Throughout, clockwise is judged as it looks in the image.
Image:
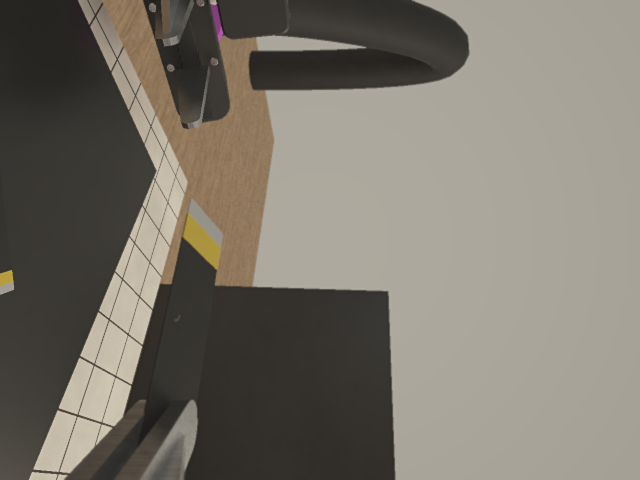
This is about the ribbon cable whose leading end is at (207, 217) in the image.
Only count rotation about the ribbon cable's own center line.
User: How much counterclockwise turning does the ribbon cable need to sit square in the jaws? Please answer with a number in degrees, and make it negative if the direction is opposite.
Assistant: -16
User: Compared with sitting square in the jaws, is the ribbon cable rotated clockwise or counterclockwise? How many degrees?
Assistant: 16° counterclockwise
